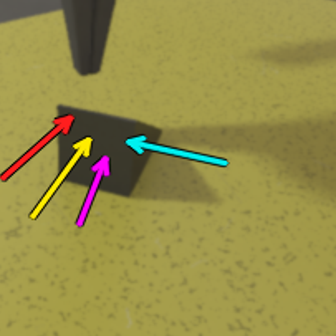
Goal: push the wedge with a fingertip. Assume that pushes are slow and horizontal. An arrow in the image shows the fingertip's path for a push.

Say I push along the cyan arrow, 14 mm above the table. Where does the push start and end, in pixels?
From (225, 163) to (129, 141)

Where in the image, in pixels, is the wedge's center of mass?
(109, 141)

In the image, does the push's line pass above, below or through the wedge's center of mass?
Through it

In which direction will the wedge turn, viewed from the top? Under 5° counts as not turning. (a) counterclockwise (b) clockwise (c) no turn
c
